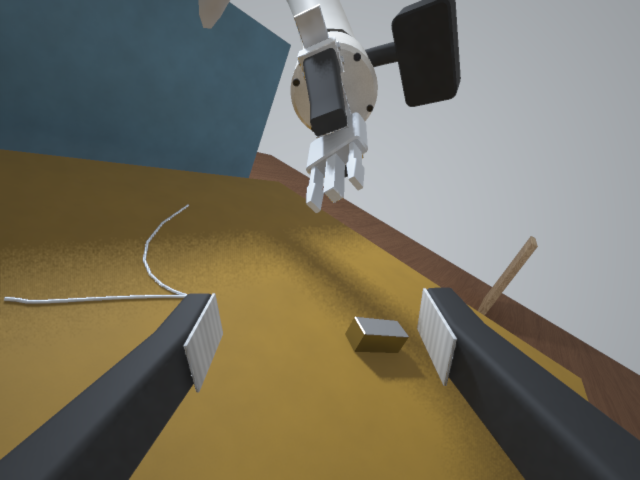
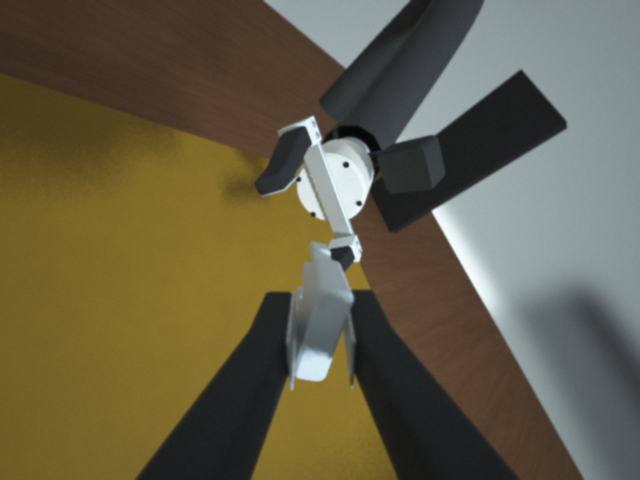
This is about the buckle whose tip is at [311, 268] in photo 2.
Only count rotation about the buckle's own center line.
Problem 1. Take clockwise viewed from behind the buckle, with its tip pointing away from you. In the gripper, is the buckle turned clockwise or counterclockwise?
clockwise
